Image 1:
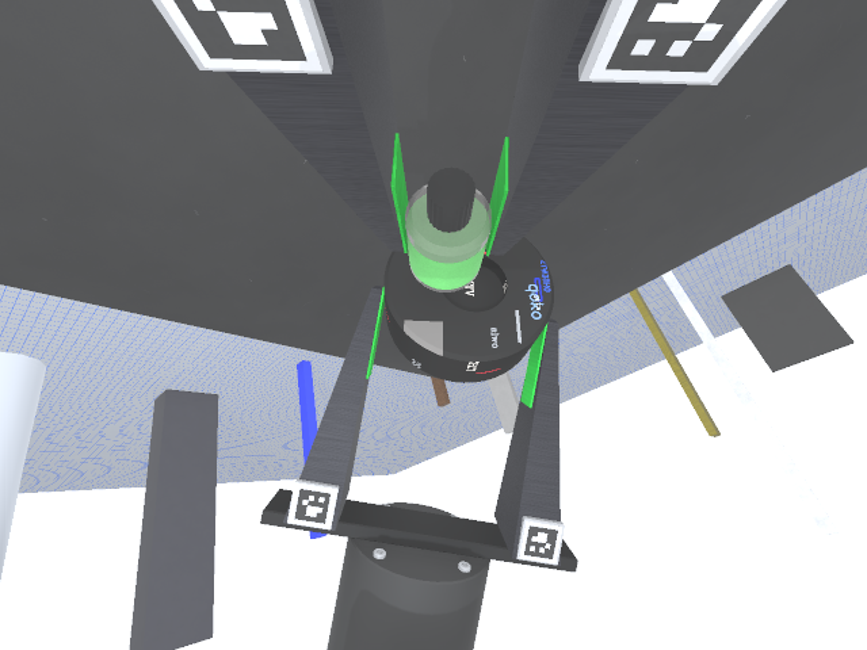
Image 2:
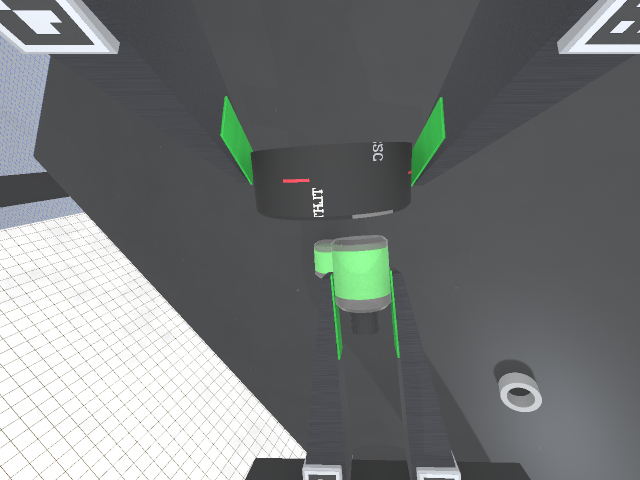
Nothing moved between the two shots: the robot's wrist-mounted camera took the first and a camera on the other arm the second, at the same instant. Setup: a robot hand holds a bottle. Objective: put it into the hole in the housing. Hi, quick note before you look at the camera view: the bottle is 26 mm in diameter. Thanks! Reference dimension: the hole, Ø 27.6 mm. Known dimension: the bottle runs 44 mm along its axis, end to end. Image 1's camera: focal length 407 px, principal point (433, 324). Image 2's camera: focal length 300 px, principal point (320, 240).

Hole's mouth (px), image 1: (473, 281)
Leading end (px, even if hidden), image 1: (444, 261)
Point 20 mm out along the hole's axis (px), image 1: (482, 251)
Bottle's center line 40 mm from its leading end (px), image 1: (450, 197)
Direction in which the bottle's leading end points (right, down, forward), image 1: [-0.01, 0.29, 0.96]
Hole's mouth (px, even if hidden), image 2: (329, 207)
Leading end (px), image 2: (358, 237)
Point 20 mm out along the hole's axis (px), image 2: (331, 248)
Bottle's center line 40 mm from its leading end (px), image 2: (364, 321)
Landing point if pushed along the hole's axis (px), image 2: (357, 206)
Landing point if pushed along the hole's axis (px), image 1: (441, 282)

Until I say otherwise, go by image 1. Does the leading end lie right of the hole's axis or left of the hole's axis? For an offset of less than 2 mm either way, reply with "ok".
Left

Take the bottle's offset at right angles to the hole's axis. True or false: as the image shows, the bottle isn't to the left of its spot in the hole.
False

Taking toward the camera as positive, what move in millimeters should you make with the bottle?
-3.7 mm

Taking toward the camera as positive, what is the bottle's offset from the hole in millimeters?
3.7 mm

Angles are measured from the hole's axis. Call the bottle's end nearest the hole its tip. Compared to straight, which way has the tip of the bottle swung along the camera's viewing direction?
Away from the camera

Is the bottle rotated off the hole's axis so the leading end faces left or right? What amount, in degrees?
Right, 1°

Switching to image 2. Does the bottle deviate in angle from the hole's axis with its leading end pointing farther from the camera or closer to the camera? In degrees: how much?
Farther, 10°

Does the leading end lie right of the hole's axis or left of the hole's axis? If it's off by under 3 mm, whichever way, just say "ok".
Right
